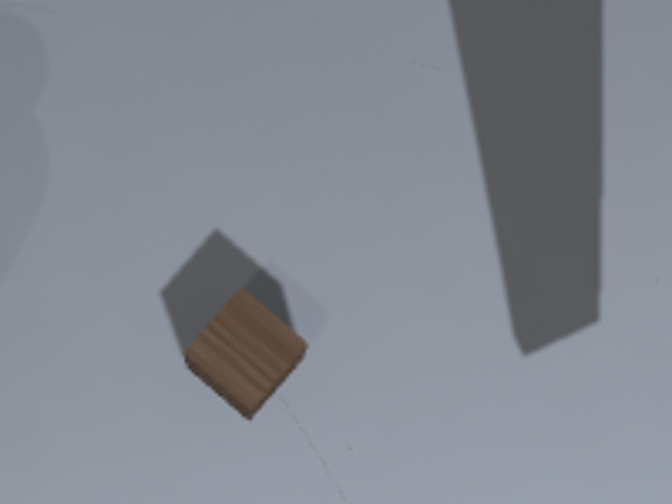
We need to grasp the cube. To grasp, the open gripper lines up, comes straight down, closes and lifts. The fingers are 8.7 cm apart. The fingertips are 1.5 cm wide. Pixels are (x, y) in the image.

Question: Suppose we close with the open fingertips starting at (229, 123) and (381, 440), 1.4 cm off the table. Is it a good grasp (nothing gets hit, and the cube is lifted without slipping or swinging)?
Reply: No.
